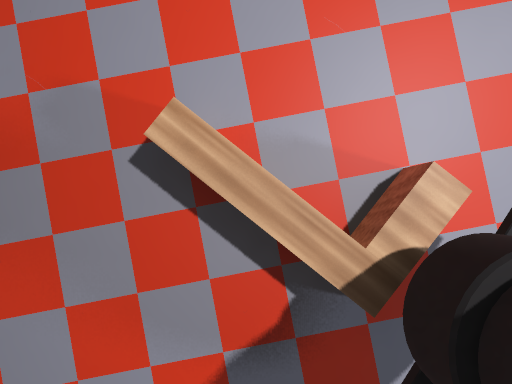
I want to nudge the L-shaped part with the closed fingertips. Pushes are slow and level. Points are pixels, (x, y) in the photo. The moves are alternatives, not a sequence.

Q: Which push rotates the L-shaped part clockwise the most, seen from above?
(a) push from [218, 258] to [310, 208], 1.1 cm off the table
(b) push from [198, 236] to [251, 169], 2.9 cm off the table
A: (b)

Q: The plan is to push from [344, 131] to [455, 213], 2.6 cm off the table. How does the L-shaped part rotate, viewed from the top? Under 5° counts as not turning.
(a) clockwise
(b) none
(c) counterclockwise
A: a

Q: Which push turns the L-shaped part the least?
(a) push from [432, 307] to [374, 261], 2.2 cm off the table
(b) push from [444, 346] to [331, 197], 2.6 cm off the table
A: (a)

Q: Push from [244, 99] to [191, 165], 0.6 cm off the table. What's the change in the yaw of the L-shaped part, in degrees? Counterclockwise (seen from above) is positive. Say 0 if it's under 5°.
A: 21

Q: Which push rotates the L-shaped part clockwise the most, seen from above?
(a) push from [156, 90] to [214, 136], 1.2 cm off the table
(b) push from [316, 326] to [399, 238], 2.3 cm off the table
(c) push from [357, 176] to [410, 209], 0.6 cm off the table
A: (c)

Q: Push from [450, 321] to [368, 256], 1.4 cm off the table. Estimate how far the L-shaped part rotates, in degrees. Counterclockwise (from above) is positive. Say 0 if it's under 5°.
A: 0

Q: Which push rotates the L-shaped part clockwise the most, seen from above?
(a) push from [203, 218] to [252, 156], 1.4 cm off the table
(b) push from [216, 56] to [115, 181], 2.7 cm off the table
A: (a)
